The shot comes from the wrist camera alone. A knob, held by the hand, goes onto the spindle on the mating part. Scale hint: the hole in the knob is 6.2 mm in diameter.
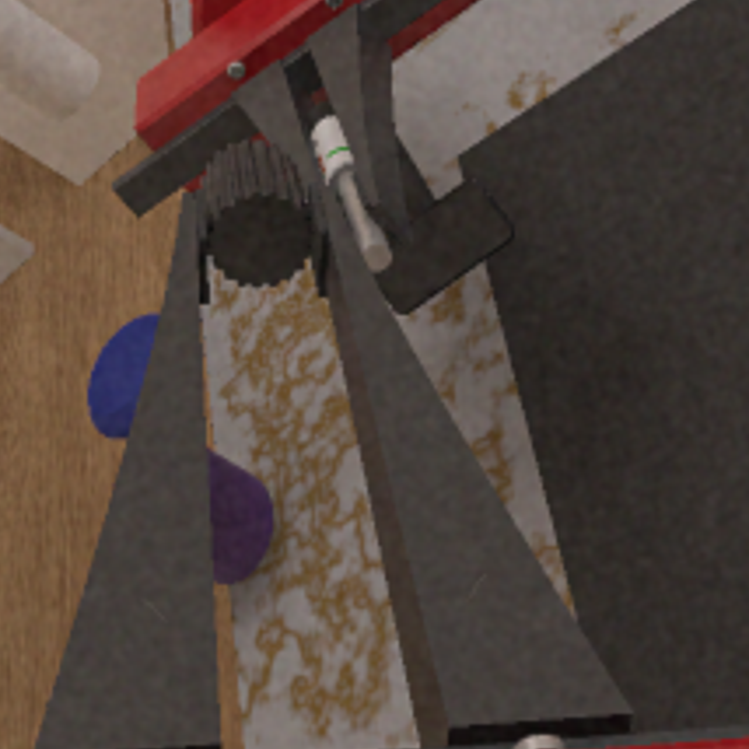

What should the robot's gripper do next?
Move the knob 19 mm right and 22 mm farther from the camera. Then slide it straight on.
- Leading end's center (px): [250, 184]
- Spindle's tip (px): [376, 257]
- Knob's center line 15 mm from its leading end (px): [257, 220]
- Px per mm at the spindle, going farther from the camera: 4.6
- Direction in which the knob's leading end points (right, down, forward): [-0.07, -0.38, 0.92]
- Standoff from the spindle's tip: 0 mm
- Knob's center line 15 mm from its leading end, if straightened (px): [256, 220]
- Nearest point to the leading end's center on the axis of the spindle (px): [376, 258]
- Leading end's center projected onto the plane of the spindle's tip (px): [250, 183]
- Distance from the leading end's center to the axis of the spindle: 29 mm
